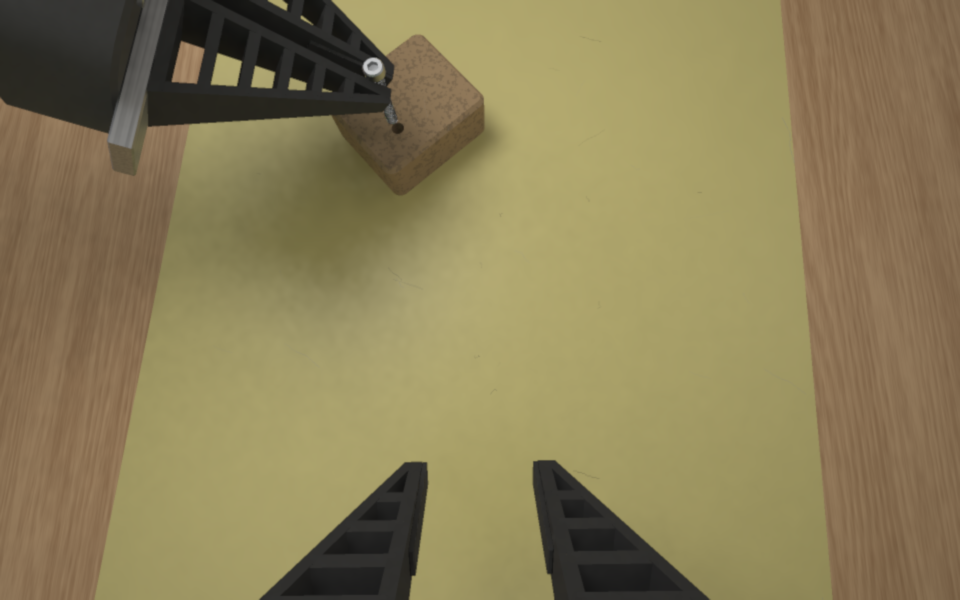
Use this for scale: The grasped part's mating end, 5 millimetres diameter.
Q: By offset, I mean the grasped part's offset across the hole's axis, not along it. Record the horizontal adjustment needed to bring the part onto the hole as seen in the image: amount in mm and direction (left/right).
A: 1 mm right

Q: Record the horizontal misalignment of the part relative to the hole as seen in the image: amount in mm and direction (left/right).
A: 1 mm left
